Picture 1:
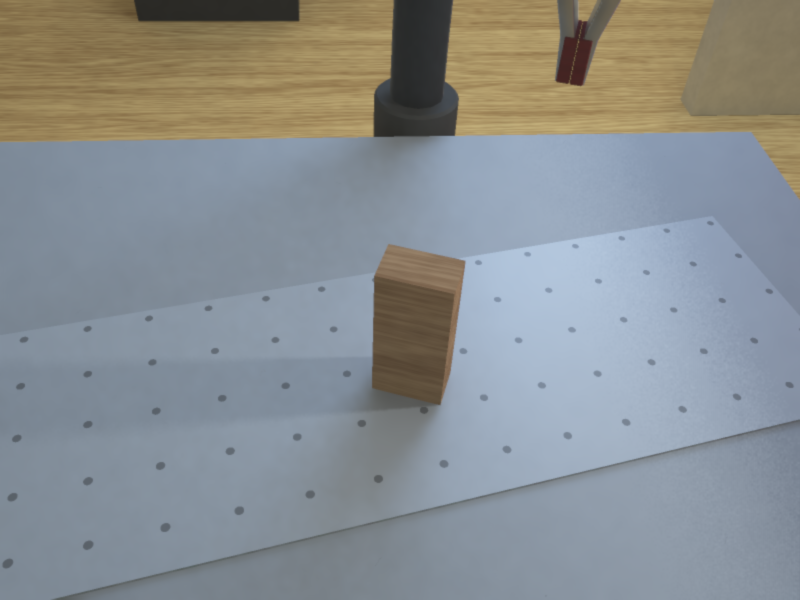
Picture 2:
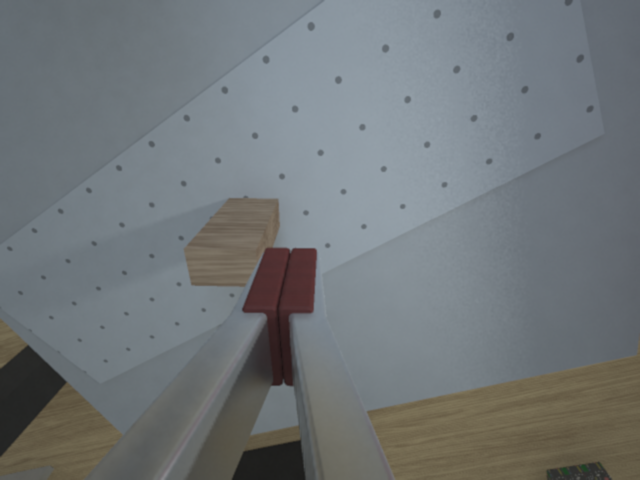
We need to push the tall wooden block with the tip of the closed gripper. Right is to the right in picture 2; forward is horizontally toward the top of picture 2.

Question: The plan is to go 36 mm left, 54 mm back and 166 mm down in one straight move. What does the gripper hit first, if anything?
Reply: The tall wooden block
